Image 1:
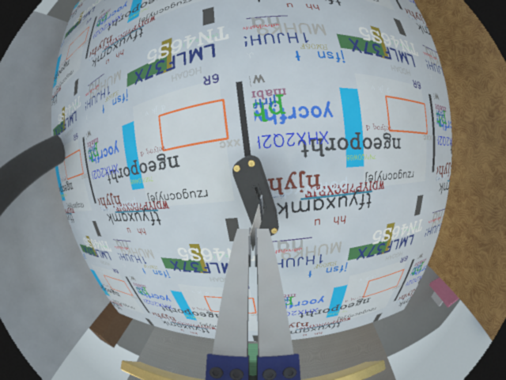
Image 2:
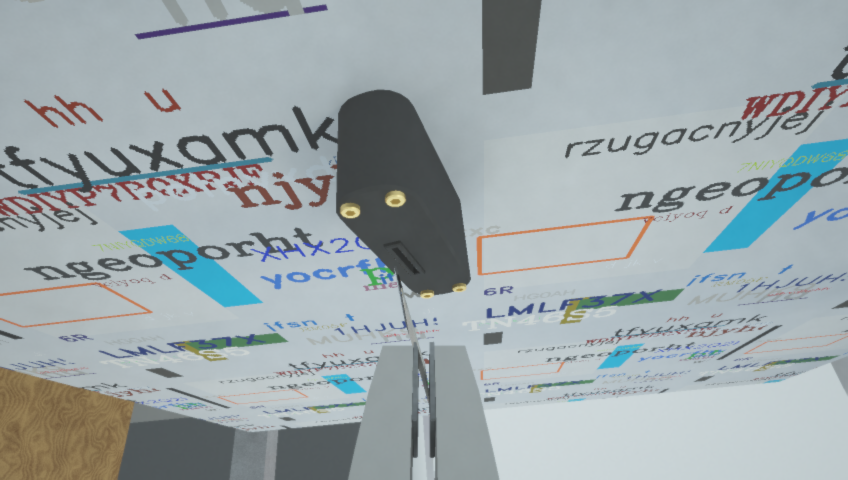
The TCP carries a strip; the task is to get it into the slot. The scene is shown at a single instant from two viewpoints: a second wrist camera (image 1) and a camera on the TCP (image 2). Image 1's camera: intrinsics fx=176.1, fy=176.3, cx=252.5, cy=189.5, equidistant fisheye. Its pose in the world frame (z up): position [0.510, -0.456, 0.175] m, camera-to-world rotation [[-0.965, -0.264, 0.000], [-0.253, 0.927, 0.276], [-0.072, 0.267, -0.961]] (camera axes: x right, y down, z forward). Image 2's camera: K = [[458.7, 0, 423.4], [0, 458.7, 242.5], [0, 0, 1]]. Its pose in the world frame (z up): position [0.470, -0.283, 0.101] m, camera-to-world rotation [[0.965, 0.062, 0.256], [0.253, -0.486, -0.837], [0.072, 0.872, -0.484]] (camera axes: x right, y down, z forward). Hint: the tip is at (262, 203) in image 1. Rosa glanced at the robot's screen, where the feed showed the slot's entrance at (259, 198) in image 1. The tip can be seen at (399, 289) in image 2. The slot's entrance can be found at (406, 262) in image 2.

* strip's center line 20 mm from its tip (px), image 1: (257, 223)
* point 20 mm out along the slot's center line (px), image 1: (258, 207)
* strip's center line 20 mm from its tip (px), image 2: (413, 337)
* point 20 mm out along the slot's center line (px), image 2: (409, 322)
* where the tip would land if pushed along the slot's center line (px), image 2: (397, 260)
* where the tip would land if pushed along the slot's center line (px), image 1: (262, 199)

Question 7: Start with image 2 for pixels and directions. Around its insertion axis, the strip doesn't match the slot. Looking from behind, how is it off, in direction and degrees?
Clockwise by 17°

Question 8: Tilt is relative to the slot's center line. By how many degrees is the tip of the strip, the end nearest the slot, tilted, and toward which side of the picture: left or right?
9° to the left

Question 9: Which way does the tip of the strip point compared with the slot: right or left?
Left

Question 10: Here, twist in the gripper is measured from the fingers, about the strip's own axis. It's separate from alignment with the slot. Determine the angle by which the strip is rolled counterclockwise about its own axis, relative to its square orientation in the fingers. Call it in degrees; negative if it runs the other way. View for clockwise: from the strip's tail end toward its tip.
6

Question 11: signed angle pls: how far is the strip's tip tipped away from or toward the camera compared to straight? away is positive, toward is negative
+25°

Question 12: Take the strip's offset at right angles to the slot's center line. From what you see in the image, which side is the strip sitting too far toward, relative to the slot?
The left

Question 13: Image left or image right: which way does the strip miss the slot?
Image left
